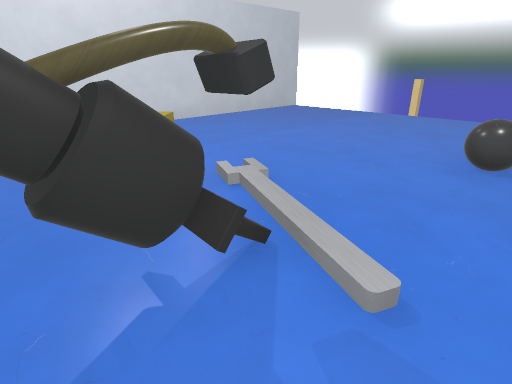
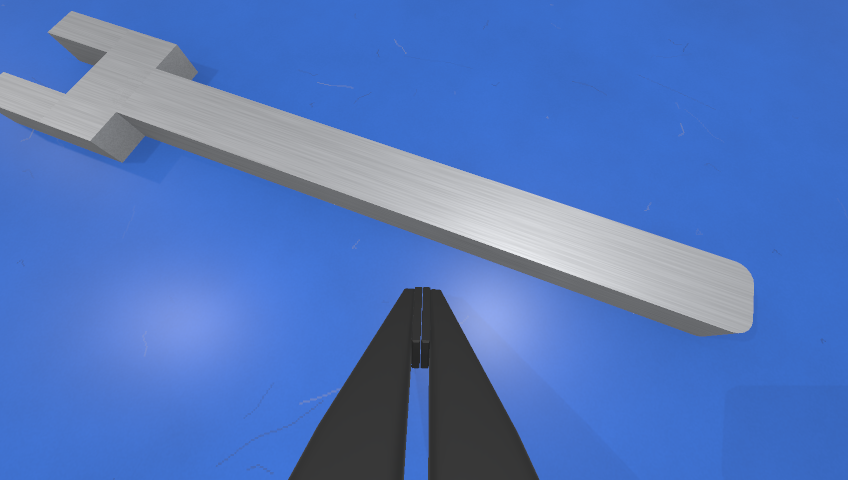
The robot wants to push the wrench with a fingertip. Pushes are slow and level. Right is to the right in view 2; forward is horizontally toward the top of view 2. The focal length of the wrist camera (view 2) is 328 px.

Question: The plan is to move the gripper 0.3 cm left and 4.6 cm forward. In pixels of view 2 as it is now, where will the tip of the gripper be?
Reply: (415, 179)

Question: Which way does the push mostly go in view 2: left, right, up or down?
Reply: up

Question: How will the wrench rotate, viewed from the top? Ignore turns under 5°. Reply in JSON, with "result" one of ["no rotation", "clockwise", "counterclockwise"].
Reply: {"result": "counterclockwise"}

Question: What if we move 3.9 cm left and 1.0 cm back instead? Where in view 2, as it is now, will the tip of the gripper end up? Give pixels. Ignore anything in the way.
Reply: (301, 329)
